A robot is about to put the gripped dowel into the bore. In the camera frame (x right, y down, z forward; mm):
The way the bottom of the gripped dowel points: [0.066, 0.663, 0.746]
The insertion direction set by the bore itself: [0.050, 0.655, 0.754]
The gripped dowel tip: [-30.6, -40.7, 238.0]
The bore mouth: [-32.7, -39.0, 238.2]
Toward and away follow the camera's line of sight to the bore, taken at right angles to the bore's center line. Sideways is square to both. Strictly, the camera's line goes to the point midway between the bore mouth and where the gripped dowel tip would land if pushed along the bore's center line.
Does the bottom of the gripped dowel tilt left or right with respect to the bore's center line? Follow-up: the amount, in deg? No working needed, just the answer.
right, 1°
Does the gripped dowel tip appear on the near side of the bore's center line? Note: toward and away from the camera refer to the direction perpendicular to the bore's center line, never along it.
no
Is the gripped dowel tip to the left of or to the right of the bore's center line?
right
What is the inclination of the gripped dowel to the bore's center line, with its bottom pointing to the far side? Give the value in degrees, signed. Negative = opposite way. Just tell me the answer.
-1
